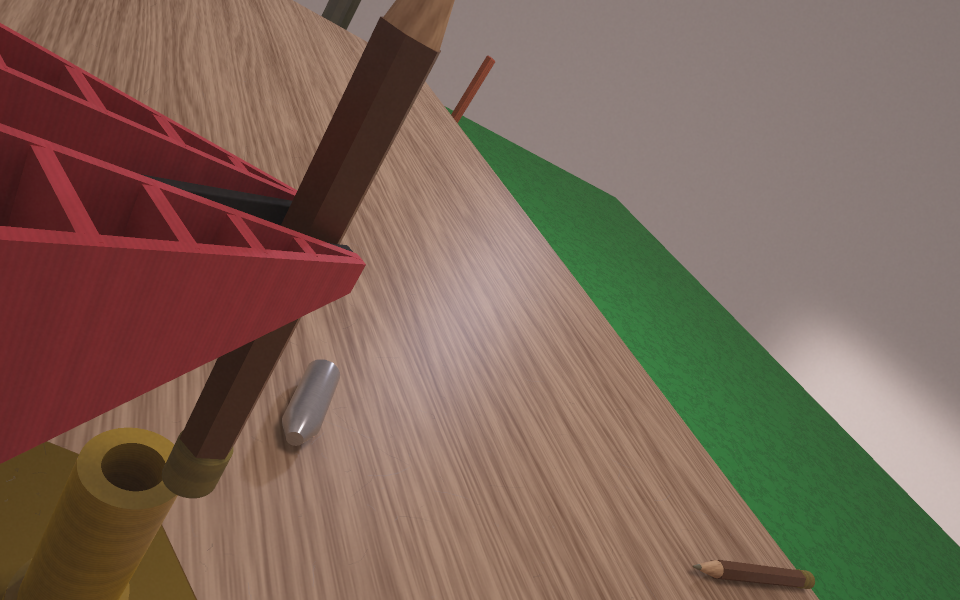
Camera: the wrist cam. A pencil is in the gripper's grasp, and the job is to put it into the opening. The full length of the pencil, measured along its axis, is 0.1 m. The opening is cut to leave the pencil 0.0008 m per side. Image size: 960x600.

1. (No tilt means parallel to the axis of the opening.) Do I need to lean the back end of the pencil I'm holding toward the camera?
Yes.

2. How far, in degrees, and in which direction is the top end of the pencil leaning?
2° to the left

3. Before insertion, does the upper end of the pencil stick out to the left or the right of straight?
left

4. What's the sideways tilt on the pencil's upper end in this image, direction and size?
Left, 2°

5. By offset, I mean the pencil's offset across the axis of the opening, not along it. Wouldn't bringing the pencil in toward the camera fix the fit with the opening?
No

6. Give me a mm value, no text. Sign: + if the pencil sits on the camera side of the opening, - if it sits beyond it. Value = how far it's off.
4.5

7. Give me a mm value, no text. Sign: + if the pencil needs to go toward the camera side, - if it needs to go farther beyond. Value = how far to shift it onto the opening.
-4.5

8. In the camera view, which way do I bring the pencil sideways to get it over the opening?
To the left

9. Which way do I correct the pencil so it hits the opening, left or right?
left

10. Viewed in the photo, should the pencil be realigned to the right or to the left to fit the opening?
Left
